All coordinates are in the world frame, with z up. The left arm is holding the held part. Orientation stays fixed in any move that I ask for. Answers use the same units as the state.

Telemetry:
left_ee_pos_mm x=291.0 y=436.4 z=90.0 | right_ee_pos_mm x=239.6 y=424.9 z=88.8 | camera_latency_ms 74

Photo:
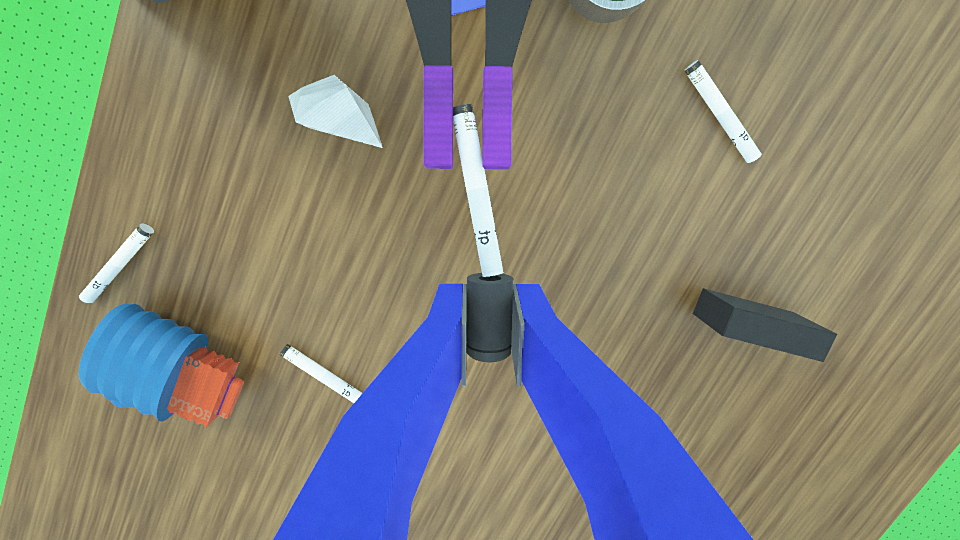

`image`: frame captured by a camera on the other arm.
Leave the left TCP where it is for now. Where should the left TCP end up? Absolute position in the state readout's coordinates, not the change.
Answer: x=291.0 y=436.4 z=90.0
